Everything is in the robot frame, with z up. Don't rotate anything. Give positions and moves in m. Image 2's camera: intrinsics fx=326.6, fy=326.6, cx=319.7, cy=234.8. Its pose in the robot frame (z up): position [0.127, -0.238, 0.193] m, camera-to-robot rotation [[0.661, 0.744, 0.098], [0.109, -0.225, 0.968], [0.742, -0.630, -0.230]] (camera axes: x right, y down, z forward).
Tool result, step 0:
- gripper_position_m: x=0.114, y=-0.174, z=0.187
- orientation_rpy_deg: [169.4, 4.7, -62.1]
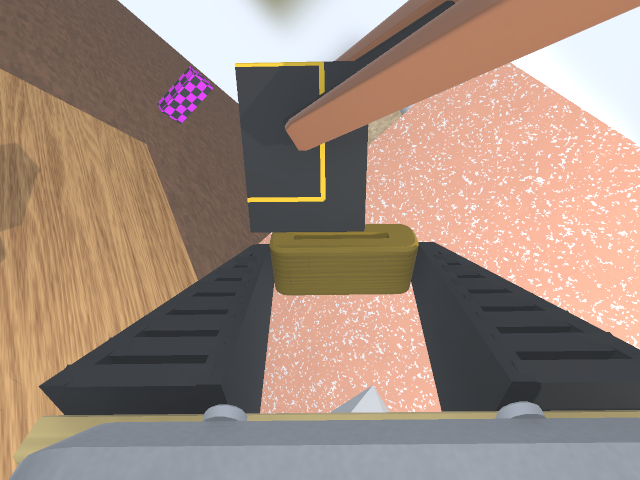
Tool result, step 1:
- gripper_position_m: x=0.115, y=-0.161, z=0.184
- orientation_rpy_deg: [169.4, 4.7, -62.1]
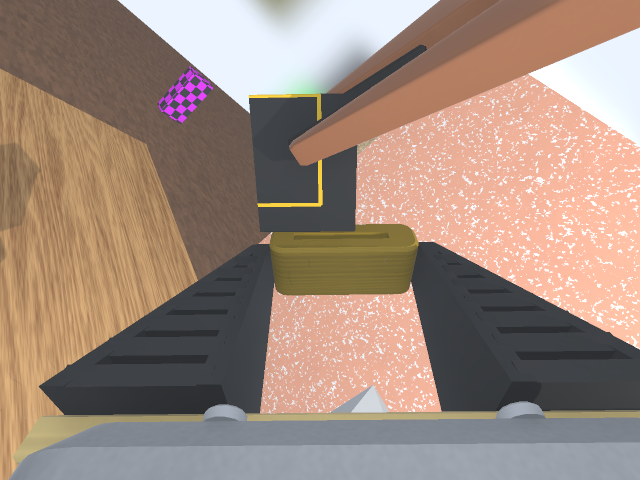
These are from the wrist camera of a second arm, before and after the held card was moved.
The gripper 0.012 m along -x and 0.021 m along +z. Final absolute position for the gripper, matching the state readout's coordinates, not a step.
x=0.103, y=-0.161, z=0.205

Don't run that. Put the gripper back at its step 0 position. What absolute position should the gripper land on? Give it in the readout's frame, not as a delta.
x=0.114, y=-0.174, z=0.187

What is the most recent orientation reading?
[169.4, 4.7, -62.1]
